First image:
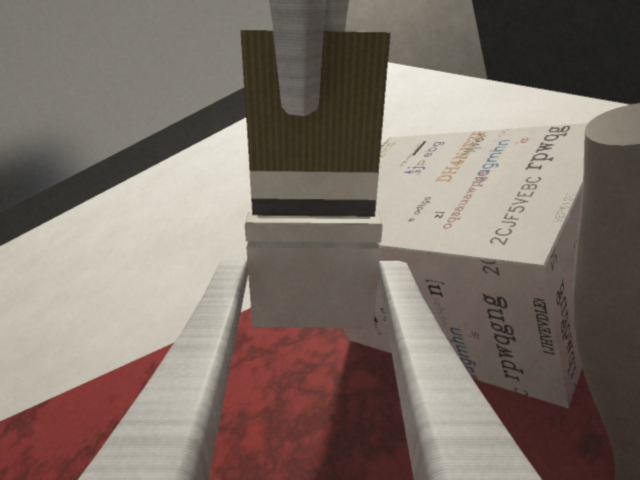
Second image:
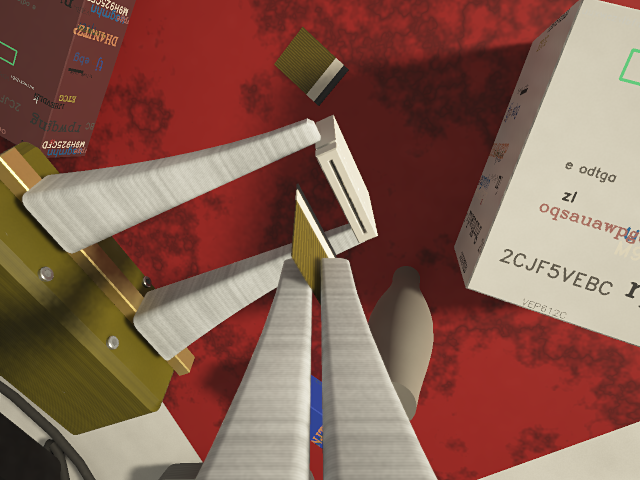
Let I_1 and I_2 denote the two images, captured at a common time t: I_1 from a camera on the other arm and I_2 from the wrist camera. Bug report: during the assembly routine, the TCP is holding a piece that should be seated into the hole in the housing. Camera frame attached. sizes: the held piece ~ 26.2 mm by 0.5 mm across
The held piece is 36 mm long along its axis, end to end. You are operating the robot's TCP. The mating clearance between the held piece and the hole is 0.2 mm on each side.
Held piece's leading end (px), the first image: (313,215)
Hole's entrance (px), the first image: (313,217)
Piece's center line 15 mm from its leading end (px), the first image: (314,147)
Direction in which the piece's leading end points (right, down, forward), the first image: [-0.02, 0.87, 0.49]
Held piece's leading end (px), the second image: (317,220)
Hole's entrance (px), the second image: (348,198)
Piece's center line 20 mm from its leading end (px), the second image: (317,259)
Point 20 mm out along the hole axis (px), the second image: (352,233)
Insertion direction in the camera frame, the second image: [-0.01, -0.53, 0.85]
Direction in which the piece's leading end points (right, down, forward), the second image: [-0.01, -0.53, 0.85]
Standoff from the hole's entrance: 6 mm
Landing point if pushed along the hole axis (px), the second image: (317,211)
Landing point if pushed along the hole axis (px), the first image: (313,238)

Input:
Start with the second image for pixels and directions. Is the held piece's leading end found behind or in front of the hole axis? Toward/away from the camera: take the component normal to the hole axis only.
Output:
Behind

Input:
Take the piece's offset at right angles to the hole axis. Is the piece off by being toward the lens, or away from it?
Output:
Away from the lens, 4 mm.

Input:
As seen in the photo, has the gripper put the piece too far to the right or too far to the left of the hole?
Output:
It has put it too far to the left.

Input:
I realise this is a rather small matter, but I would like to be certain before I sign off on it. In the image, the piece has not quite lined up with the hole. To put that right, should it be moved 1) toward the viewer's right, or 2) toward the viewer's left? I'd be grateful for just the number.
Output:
1

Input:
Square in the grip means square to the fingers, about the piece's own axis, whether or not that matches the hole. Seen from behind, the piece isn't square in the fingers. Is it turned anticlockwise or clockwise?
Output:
anticlockwise
